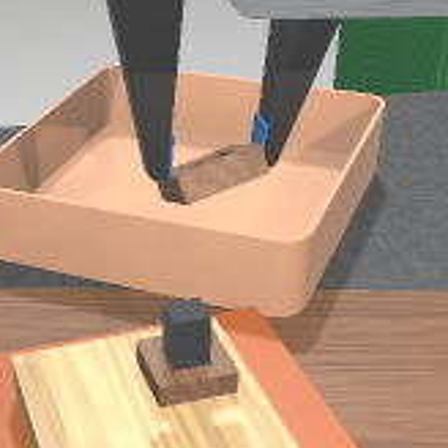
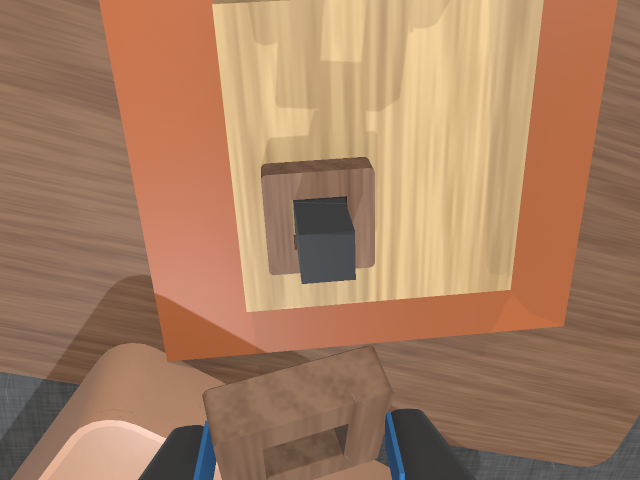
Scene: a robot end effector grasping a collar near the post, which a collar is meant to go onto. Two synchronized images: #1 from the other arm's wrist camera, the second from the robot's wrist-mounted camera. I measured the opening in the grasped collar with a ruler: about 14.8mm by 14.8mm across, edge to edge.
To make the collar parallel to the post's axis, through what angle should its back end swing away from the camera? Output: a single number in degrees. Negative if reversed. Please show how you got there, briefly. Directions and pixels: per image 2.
If it were straight, the collar would be seen about 42° from end-on
It's seen about 66° from end-on
Its back end leans 66 - 42 = 24° further from the camera, so its leading end points nearer to the camera
So: -24

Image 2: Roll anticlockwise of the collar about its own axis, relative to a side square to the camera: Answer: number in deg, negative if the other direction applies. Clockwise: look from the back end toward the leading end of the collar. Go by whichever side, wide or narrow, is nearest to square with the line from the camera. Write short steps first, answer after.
Across its leading end, its midline runs from [210, 428] to [366, 383]
Square to the camera, that would run from [212, 432] to [367, 378]
So it's rolled about 7° clockwise
So: -7

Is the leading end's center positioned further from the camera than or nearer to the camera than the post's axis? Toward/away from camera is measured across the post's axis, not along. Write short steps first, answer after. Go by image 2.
Image 2: leading end at [291, 405], post at [327, 258]
Image 1: leading end at [214, 187], post at [187, 310]
Let g be the gap along the axis, d the offset away from image 2's camera, and s the offset to the right in image 2
s ≈ -11.8 mm
In image 2 it looks 24.9 mm out along the axis: 0.48 g + 0.87 d + 0.07 s = 24.9
In image 1 it looks 40.8 mm out along the axis: 0.83 g + 0.51 d - 0.22 s = 40.8
Solving: g = 42.1 mm, d = 6.3 mm
So: Further

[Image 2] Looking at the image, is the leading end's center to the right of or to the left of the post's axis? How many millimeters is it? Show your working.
Leading end at [291, 405], post at [327, 258]
Gap along the axis ≈ 42.2 mm
Pushed straight on, it lands at [282, 286]
Its miss has a component of 48.7 px to the left
Scale that way ≈ 4.11 px/mm
Offset = 48.7 / 4.11 = 11.8 mm
So: 11.8 mm left

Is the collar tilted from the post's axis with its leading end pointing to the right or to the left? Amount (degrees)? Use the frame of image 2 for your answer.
11° left
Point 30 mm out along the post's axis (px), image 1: [188, 235]
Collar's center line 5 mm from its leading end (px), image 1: [209, 172]
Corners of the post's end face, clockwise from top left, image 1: [162, 303], [198, 297], [211, 317], [174, 324]
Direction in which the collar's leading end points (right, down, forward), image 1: [0.34, 0.90, 0.26]
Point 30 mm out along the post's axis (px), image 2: [343, 329]
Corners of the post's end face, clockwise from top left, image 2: [298, 235], [355, 230], [355, 279], [301, 284]
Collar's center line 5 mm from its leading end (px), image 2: [298, 430]
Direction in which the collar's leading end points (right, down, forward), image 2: [-0.31, -0.73, 0.61]
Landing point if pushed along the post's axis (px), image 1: [211, 294]

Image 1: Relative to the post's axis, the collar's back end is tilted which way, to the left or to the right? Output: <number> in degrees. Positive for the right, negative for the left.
-20

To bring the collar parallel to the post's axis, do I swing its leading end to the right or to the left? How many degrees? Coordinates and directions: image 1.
20° left
